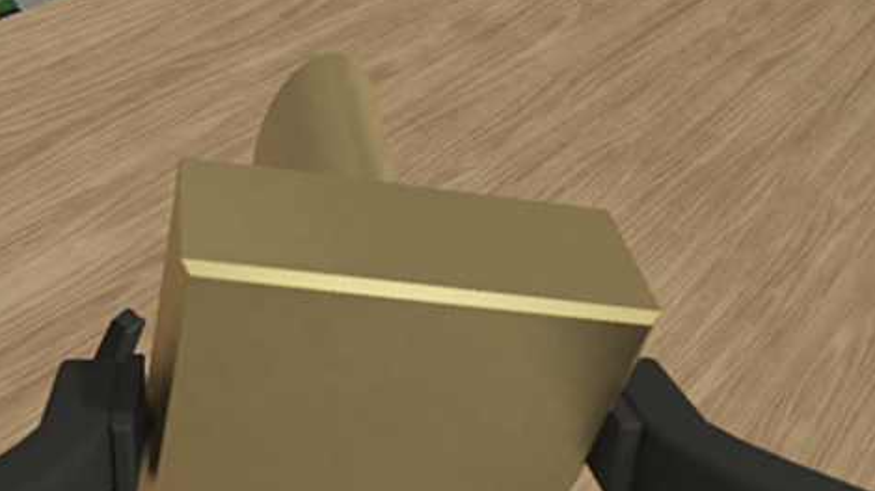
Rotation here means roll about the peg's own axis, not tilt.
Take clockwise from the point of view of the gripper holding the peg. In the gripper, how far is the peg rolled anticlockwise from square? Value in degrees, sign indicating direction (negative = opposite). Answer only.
-9
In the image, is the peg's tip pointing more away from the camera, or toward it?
away
